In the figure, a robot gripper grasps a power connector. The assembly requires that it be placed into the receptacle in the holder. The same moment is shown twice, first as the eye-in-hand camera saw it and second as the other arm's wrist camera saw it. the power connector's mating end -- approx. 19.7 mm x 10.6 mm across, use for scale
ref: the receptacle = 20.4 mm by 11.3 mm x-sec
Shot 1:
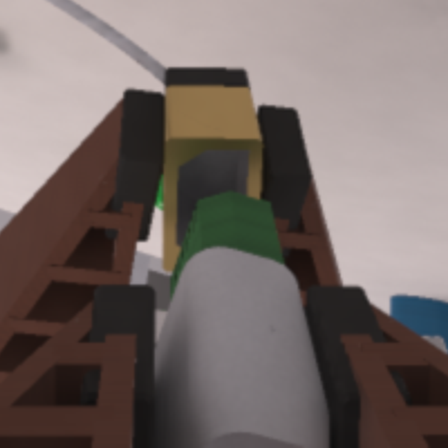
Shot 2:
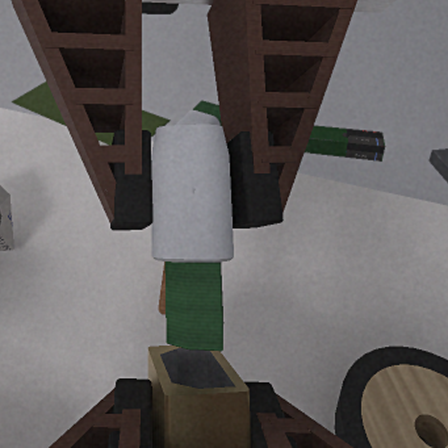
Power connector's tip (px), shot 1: [216, 247]
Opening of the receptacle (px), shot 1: [211, 206]
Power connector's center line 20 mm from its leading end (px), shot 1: [227, 351]
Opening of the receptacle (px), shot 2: [192, 366]
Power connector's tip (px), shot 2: [196, 335]
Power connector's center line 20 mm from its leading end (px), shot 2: [193, 231]
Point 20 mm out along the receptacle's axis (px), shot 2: [190, 262]
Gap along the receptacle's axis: 6 mm
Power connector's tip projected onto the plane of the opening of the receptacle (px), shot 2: [197, 370]
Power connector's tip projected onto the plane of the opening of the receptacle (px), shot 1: [213, 219]
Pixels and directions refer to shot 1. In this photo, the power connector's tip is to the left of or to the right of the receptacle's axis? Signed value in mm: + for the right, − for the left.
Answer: 0
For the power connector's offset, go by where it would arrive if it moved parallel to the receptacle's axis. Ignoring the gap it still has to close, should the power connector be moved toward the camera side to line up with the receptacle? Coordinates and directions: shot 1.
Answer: Yes
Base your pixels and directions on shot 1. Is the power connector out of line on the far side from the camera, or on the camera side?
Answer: On the far side from the camera, 2 mm.
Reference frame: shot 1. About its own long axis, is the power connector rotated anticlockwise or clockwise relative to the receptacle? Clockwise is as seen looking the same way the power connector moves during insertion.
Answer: Clockwise
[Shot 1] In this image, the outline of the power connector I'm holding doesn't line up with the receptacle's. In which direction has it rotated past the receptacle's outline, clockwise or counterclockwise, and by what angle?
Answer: Clockwise, 17°.
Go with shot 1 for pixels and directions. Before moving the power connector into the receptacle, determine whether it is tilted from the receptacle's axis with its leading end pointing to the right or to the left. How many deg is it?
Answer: 0 deg
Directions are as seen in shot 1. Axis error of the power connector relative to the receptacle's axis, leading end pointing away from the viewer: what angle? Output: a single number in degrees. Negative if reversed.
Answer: 3
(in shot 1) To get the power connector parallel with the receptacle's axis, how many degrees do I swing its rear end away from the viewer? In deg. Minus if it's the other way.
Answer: 3
